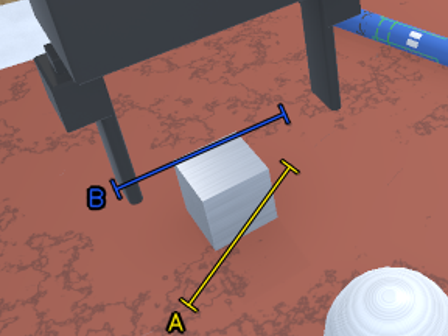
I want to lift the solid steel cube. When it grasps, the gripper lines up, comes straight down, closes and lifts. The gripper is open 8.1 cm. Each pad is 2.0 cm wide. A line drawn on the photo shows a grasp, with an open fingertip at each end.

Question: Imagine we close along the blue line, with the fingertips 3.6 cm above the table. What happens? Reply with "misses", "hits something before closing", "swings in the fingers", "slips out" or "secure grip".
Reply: misses
